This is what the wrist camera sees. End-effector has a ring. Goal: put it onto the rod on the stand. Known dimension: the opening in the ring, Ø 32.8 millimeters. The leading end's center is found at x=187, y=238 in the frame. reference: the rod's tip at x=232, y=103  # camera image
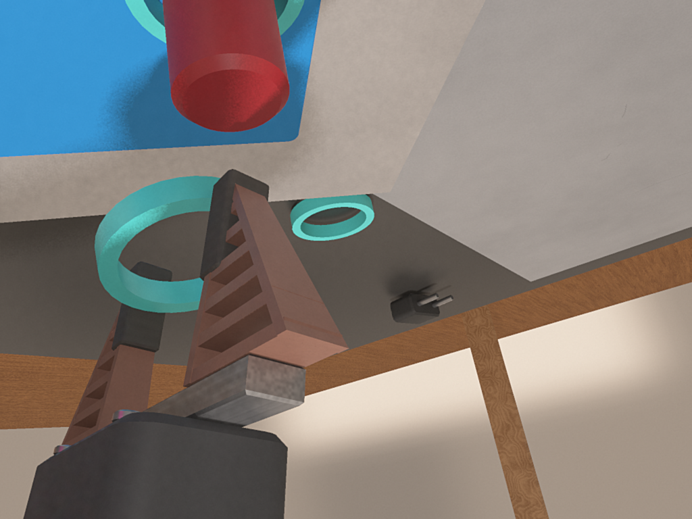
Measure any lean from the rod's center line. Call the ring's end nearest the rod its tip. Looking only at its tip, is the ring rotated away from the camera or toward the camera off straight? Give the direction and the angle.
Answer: Away from the camera, 15°
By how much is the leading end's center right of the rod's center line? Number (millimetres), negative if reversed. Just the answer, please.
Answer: -13.0
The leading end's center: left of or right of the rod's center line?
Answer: Left
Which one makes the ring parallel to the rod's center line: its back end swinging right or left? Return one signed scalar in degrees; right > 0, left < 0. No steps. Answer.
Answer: -8
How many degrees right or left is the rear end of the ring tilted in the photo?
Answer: 8° right.
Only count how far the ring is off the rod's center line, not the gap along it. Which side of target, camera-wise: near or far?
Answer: Far.
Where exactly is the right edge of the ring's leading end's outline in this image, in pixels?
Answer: x=269, y=222
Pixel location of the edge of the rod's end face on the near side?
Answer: x=231, y=69
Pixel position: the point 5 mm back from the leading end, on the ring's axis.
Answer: x=191, y=254
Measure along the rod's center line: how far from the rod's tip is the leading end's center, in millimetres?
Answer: 15.7 mm
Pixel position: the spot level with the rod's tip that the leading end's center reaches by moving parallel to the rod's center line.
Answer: x=181, y=181
